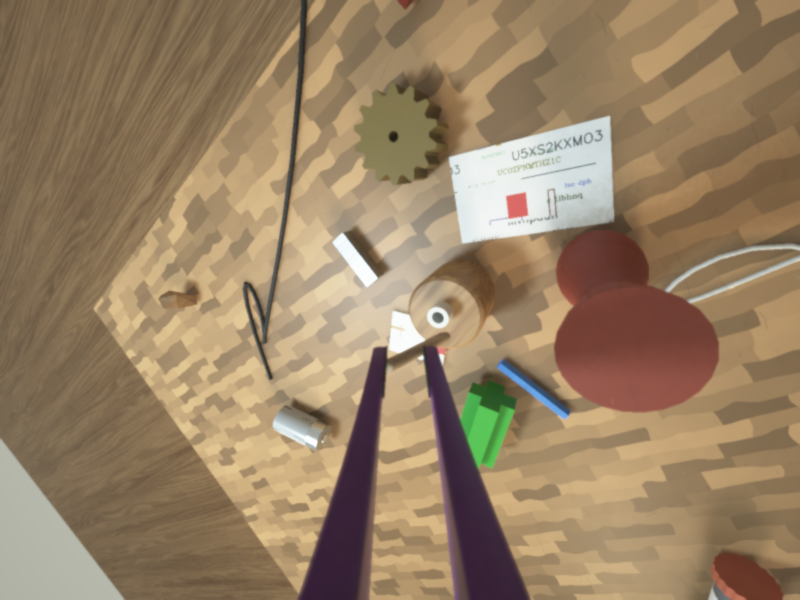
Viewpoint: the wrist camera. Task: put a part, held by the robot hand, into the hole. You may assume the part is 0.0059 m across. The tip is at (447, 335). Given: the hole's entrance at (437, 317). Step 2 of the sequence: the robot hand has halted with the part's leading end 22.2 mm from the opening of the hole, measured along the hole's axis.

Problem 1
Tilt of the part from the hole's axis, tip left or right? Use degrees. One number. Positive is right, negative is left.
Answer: 25
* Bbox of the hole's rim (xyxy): [431, 311, 444, 323]
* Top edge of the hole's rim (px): (438, 311)
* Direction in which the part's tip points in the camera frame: [0.74, -0.28, 0.61]
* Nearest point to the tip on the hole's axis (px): (424, 334)
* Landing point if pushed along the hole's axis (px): (458, 318)
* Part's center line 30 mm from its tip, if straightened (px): (427, 365)
